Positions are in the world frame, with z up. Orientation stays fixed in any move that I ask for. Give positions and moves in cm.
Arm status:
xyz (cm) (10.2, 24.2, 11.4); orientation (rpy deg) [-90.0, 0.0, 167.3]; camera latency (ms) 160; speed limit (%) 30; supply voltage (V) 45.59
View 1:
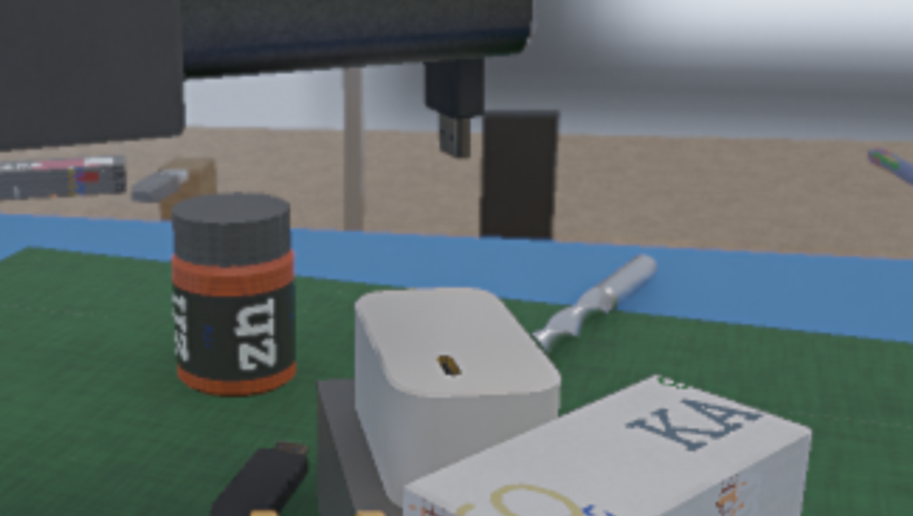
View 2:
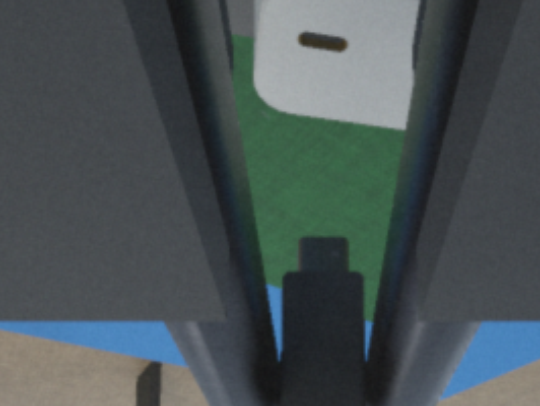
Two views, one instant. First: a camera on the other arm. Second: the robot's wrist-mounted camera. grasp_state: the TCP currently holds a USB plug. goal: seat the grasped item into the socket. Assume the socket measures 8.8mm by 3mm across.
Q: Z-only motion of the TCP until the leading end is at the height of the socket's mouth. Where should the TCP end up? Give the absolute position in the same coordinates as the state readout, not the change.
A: (10.2, 24.2, 7.7)
